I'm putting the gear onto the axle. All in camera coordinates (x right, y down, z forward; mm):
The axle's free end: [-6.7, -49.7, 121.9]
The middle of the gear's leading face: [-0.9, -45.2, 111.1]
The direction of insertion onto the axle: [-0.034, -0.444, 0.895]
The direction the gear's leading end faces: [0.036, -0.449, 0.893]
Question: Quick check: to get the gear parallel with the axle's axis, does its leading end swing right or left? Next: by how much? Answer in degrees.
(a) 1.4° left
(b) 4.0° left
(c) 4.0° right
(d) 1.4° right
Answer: b
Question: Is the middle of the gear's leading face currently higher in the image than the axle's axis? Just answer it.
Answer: Yes
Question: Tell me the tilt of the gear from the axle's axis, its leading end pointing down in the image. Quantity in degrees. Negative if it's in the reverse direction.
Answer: -0.3
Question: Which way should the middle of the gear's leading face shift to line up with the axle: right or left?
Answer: Left
